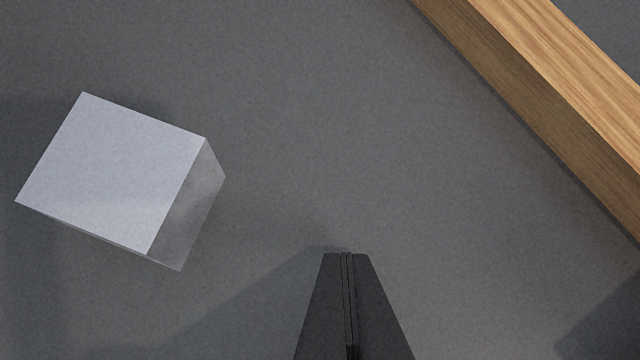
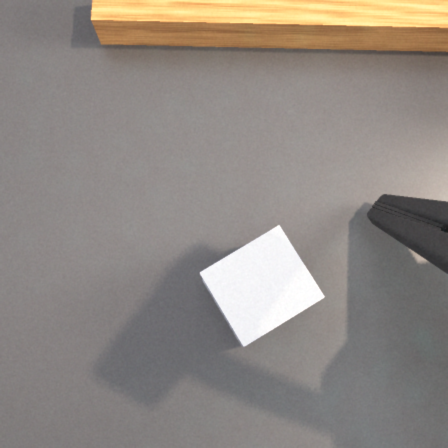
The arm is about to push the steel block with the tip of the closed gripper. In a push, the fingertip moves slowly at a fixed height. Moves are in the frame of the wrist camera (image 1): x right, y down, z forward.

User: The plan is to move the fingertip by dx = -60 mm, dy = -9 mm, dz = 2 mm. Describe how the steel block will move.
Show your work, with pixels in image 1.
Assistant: The push goes from (345, 260) to (148, 228).
In image 1, it goes mostly left.
The center of mass is at (134, 187). Projected to the push's height, it's at (144, 195).
The push's line passes below the center of mass.
Pushing left, below the center of mass, turns it clockwise.
Answer: It slides, and turns clockwise by about 30° (seen from above).
